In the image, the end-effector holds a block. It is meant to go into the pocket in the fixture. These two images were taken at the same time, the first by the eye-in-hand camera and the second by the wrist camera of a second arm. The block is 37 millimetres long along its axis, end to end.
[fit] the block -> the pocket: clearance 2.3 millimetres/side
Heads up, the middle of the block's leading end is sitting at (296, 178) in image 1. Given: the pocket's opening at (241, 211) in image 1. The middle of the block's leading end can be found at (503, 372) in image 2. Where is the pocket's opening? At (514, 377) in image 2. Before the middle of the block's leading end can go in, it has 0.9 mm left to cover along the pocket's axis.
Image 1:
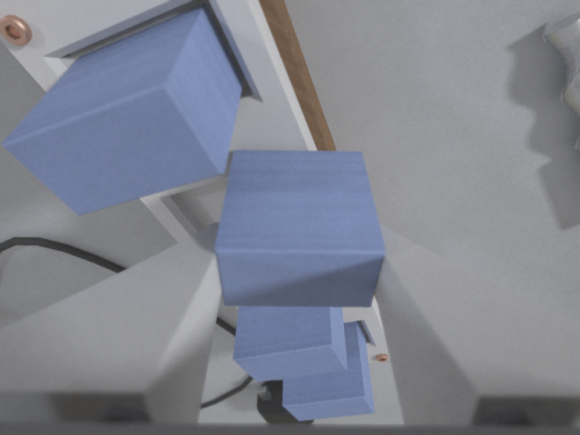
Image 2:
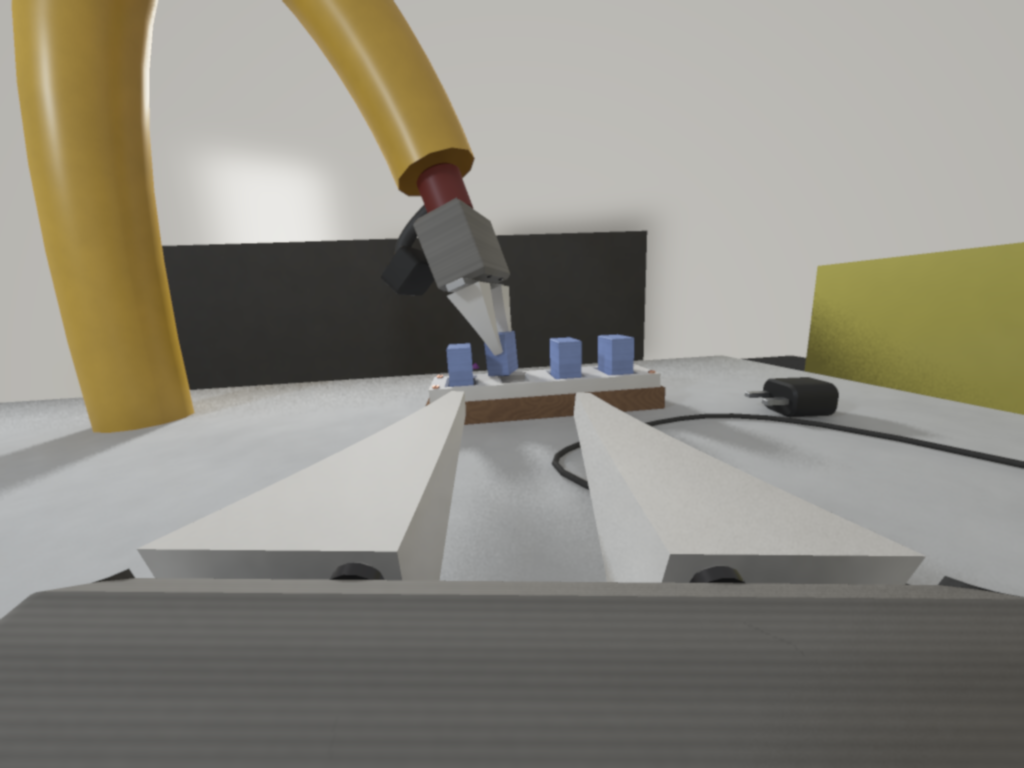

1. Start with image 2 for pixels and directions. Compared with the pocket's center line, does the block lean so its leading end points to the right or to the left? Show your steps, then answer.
Leading end at (503, 372)
30 mm back along its center line: (500, 341)
If it were straight, that would be at (502, 341)
The difference has a component of 1.7 px to the left
At about 1.07 px/mm, that's 1.7 / 1.07 = 1.6 mm
Its rear end leans asin(1.6 / 30) = 3° that way, so its leading end points to the right
Answer: Right

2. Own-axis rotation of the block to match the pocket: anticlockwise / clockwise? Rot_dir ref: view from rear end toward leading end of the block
Anticlockwise

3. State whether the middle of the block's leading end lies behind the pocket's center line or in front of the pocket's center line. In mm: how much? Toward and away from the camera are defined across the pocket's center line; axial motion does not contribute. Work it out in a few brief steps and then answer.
Image 2: leading end at (503, 372), pocket at (514, 377)
Image 1: leading end at (296, 178), pocket at (241, 211)
Let g be the gap along the axis, d the offset away from image 2's camera, and s the offset to the right in image 2
s ≈ -9.5 mm
In image 2 it looks 4.9 mm out along the axis: 0.98 g + 0.2 d = 4.9
In image 1 it looks 14.5 mm across the axis (right is positive): 0.9 d + 0.43 s = 14.5
Solving: g = 0.8 mm, d = 20.7 mm
Answer: Behind, 20.7 mm

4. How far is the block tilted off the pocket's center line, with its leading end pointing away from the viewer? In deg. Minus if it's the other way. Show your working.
If it were straight, the block would be seen about 80° from end-on
It's seen about 81° from end-on
Its rear end leans 81 - 80 = 1° away from the viewer, so its leading end points toward the viewer
Answer: -1
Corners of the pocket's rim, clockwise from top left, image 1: (167, 200), (285, 166), (312, 221), (205, 247)
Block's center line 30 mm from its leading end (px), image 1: (298, 256)
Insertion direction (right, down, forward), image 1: [0.02, -0.71, 0.70]
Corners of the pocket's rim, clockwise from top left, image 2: (499, 374), (524, 372), (531, 380), (502, 382)
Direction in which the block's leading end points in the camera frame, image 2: [0.10, 0.98, 0.19]
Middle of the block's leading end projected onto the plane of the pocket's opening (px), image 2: (503, 373)
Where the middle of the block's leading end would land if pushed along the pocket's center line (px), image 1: (297, 176)

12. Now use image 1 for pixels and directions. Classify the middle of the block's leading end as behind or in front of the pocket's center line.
In front
